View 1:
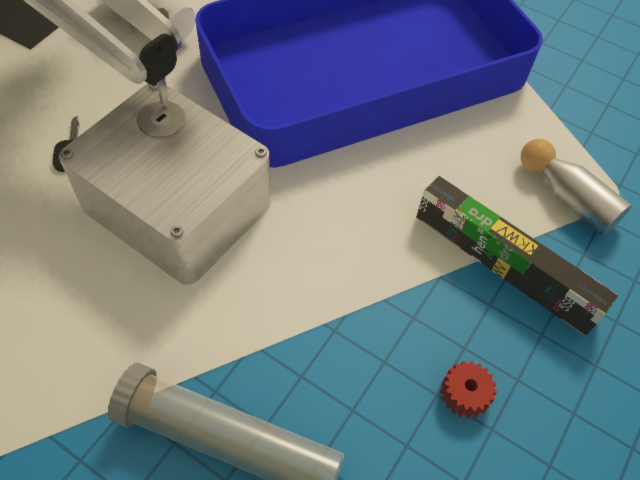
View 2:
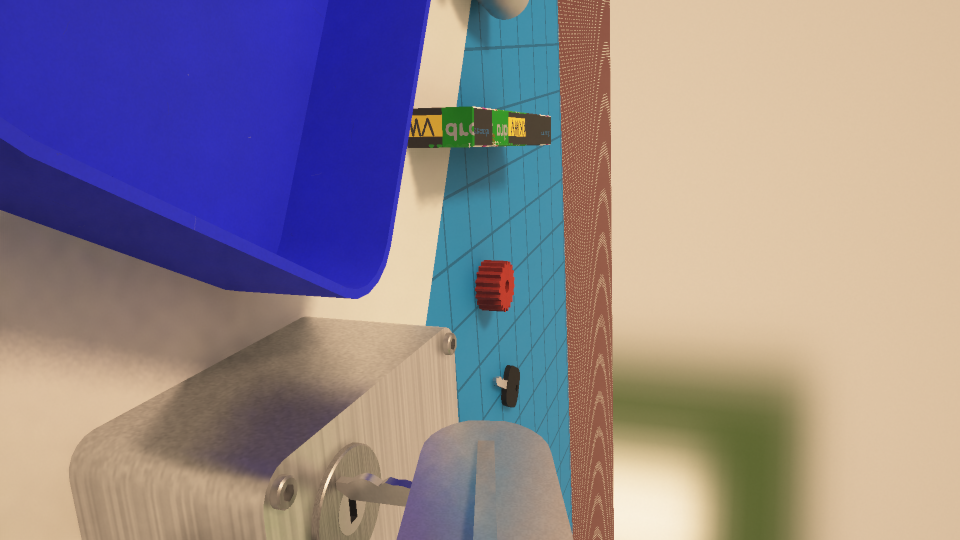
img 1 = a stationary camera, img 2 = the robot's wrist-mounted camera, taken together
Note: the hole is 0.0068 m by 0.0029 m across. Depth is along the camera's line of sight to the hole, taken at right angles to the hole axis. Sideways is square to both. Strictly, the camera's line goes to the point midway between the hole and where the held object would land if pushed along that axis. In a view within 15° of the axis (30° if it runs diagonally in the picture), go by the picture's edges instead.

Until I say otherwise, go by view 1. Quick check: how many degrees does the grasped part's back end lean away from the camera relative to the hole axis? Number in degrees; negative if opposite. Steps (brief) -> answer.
If it were straight, the grasped part would be seen about 45° from end-on
It's seen about 49° from end-on
Its back end leans 49 - 45 = 4° away from the camera, so its leading end points towards the camera
So: 4
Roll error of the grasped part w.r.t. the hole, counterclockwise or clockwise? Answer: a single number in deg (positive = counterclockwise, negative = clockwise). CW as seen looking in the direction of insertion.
2
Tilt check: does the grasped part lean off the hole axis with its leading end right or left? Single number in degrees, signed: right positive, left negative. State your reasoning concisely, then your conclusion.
Leading end at (166, 105)
30 mm back along its center line: (159, 64)
If it were straight, that would be at (157, 66)
The difference has a component of 2.1 px right
At about 1.83 px/mm, that's 2.1 / 1.83 = 1.1 mm
Its back end leans asin(1.1 / 30) = 2° that way, so its leading end points left
So: -2
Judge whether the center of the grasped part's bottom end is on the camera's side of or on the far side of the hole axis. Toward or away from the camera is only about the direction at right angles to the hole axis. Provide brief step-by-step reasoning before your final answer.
View 1: leading end at (166, 105), hole at (161, 117)
View 2: leading end at (339, 482), hole at (352, 507)
Let g be the gap along the axis, d the offset away from view 1's camera, and s the offset to the right in view 1
s ≈ 4.2 mm
In view 1 it looks 6.7 mm out along the axis: 0.69 g + 0.72 d - 0.01 s = 6.7
In view 2 it looks -4.0 mm out along the axis: 0.89 g - 0.46 d + 0.01 s = -4.0
Solving: g = 0.2 mm, d = 9.2 mm
So: Far side
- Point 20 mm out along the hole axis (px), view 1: (155, 93)
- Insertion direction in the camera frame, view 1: [-0.04, 0.54, 0.84]
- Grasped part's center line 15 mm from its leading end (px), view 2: (400, 490)
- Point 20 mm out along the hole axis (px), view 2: (434, 521)
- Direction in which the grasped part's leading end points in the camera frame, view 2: [-0.92, 0.02, 0.39]
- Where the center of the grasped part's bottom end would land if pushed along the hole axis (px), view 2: (338, 482)
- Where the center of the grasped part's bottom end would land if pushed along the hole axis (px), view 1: (166, 105)
